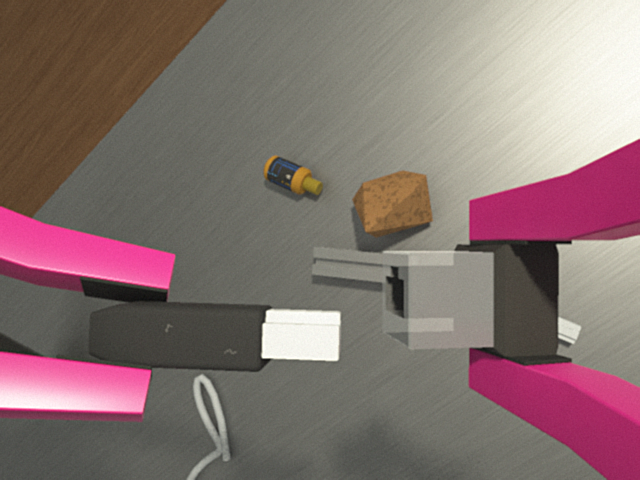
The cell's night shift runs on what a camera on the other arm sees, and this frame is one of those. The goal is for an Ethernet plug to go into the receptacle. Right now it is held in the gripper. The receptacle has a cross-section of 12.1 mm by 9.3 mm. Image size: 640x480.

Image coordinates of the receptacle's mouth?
[394, 296]
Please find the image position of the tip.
[339, 339]
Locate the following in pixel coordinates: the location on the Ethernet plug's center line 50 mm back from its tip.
[102, 331]
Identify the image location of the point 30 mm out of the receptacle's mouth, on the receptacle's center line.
[238, 298]
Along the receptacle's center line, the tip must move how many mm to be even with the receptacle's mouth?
9.4 mm
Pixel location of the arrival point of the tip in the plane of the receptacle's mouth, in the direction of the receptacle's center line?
[384, 338]
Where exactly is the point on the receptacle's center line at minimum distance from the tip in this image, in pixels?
[346, 296]
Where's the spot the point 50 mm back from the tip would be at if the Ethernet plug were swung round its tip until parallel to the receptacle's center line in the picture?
[80, 346]
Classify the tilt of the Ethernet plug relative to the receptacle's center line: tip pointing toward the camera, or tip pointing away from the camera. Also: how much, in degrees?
toward, 13°
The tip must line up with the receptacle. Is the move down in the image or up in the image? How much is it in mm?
up, 8.3 mm
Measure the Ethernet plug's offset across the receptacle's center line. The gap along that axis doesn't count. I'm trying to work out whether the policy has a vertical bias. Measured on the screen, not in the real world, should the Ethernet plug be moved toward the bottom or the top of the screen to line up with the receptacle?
Top
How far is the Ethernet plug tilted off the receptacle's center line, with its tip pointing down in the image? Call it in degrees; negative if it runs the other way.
3
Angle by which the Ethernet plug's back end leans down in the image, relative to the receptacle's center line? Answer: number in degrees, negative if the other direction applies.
-3
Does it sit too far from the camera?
Yes.
